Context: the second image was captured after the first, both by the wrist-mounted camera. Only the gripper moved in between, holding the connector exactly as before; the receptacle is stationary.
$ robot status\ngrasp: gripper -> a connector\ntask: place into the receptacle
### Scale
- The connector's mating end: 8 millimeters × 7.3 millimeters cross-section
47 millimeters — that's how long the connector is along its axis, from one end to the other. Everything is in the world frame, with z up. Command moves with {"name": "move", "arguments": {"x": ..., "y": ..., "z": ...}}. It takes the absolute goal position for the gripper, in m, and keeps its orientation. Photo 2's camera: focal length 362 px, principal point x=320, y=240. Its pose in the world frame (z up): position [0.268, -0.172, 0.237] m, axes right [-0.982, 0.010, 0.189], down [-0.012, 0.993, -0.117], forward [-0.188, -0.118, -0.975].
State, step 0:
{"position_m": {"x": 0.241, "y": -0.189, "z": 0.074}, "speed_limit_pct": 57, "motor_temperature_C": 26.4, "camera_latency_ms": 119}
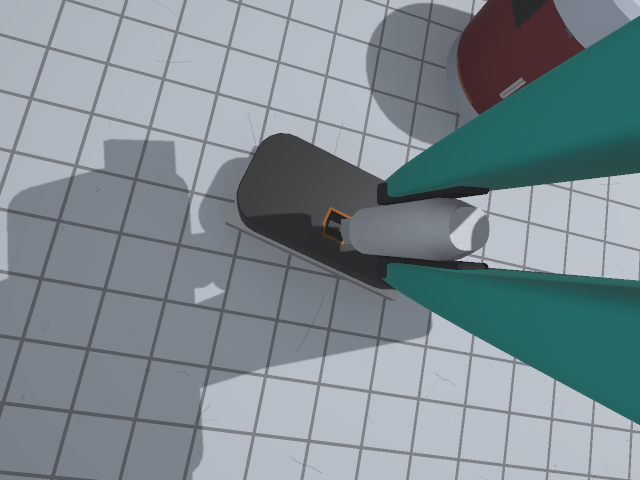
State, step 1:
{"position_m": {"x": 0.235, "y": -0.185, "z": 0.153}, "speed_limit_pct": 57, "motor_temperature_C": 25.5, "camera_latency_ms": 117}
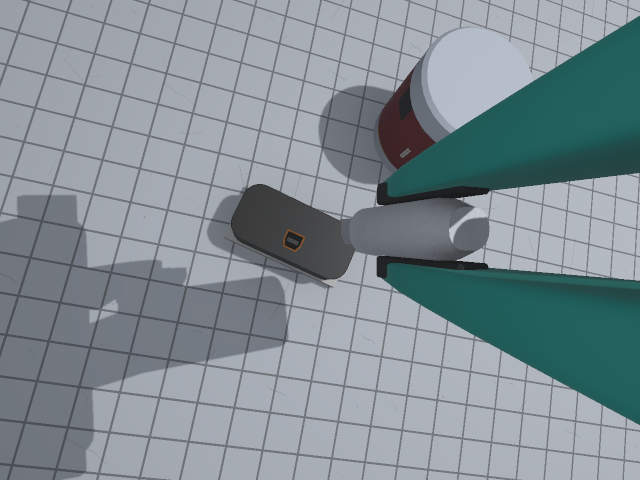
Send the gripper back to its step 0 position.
{"name": "move", "arguments": {"x": 0.241, "y": -0.189, "z": 0.074}}

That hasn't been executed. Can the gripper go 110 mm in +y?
{"name": "move", "arguments": {"x": 0.235, "y": -0.075, "z": 0.153}}
